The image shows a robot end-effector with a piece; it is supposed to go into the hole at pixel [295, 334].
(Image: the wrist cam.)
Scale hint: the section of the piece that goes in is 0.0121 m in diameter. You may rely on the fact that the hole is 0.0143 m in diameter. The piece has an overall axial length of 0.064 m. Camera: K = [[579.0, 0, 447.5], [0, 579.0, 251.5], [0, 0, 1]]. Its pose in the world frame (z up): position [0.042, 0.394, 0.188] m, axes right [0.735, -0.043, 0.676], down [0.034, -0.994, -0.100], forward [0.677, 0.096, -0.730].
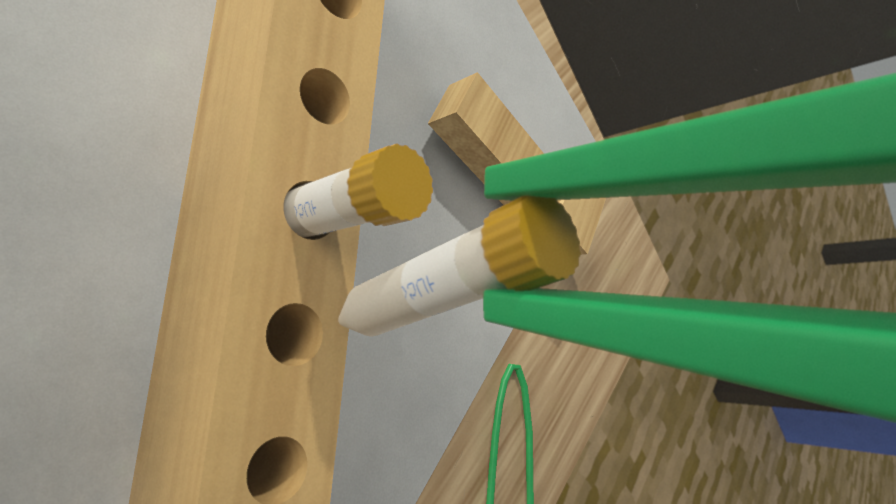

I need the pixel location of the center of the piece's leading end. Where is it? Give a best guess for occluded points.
[343, 320]
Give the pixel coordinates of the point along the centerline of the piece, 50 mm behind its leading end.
[490, 259]
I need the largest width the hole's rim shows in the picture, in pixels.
63 px
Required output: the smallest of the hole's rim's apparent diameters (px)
56 px
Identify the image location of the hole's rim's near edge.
[265, 334]
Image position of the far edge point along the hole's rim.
[322, 333]
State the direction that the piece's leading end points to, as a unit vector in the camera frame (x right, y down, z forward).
[-0.65, 0.30, 0.70]
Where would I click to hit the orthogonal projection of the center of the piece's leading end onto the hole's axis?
[301, 334]
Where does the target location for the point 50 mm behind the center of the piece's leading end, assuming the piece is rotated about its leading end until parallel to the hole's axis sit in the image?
[499, 316]
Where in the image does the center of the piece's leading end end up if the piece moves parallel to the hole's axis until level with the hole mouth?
[337, 320]
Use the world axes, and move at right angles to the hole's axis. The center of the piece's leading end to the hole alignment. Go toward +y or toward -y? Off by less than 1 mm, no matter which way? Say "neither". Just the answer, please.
-y
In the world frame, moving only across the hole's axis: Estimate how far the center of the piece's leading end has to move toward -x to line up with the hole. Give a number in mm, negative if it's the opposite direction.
11.1
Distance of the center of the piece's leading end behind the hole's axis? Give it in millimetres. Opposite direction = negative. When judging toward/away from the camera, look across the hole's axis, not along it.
11.0
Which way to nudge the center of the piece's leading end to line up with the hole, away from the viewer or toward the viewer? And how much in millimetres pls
Toward, 11.0 mm
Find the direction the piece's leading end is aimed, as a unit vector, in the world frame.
[0.01, -0.20, -0.98]
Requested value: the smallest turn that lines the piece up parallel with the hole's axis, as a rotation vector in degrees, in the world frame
[12, 1, 0]
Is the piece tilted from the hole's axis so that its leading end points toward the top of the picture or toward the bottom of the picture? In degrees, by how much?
Down, 12°
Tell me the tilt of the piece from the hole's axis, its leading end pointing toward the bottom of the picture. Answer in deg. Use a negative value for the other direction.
12
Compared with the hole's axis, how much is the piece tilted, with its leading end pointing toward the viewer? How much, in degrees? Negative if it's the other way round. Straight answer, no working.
-1
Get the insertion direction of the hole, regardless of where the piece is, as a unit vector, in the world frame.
[0.00, 0.00, -1.00]
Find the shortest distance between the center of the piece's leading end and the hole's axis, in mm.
11.5 mm
